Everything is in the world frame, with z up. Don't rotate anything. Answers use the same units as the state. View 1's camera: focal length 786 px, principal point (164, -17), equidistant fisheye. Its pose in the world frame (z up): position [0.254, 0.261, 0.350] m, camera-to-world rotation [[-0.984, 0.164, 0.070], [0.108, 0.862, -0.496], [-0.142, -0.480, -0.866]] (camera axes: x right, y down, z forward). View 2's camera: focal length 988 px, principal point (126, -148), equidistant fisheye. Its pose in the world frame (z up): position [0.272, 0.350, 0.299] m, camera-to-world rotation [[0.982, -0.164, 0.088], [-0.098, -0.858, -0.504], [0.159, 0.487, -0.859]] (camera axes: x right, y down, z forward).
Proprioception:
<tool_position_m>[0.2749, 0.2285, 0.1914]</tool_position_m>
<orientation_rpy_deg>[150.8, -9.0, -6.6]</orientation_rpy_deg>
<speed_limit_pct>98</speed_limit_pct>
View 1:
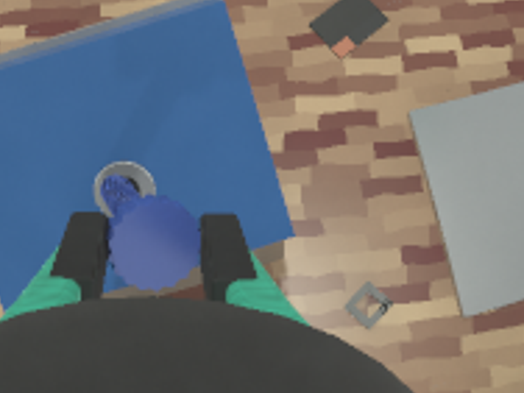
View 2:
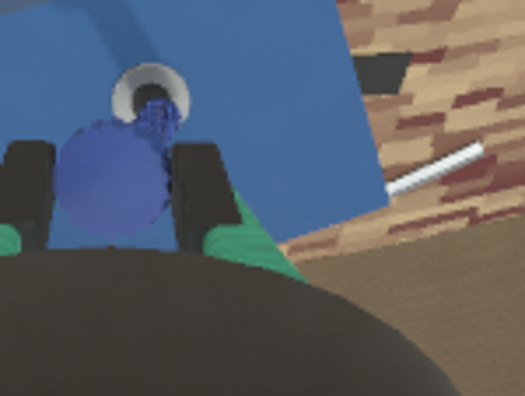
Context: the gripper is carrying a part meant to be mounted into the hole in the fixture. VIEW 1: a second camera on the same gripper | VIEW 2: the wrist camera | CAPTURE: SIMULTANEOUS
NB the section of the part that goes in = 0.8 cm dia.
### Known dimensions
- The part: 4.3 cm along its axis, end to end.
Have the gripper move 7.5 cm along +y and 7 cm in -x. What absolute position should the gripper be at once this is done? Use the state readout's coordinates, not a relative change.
[0.2049, 0.3035, 0.1914]

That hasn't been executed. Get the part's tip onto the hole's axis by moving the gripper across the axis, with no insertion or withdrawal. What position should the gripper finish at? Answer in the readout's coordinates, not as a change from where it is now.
[0.2731, 0.2303, 0.1902]

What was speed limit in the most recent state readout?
98%
